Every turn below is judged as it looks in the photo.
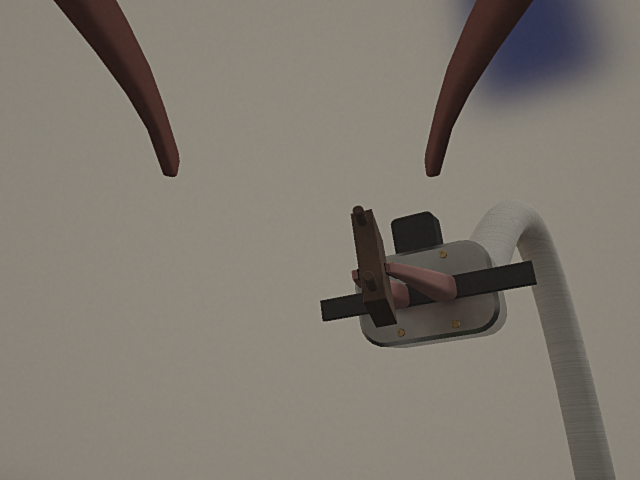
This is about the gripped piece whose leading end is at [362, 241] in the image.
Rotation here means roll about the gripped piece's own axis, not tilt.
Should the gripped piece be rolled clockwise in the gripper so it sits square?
Yes
